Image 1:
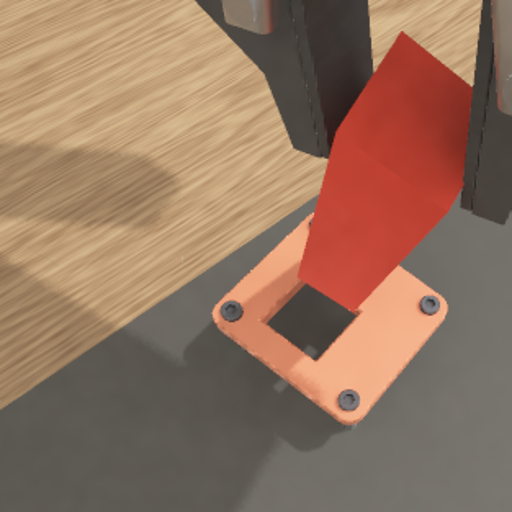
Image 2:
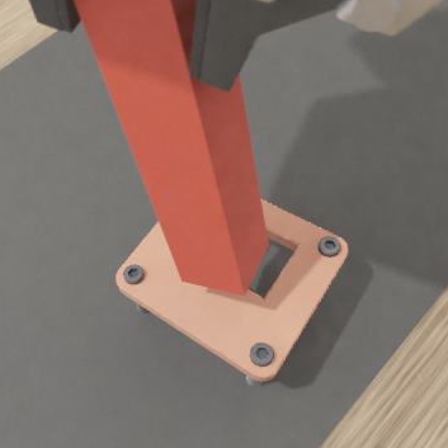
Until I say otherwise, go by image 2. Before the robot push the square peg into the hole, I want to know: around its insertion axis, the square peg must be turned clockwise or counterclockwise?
Clockwise

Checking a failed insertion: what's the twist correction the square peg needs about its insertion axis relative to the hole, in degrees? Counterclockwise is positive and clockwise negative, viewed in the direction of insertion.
-10°

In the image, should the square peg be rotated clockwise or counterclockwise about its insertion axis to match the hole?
clockwise

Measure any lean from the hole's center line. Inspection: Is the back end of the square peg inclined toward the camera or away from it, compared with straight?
The back end is inclined 13° away from the camera.

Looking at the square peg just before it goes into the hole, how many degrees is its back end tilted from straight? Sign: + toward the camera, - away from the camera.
-13°

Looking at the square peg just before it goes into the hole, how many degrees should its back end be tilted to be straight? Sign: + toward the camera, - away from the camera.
+13°

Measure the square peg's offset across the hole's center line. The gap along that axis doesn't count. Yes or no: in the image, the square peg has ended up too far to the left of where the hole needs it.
Yes

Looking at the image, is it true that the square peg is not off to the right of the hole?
Yes

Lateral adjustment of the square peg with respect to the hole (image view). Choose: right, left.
Right

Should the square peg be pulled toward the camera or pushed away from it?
pushed

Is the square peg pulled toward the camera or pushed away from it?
pulled

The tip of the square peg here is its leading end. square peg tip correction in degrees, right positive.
-13

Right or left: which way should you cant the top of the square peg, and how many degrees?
Right, 13 degrees

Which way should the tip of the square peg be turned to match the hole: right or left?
Left
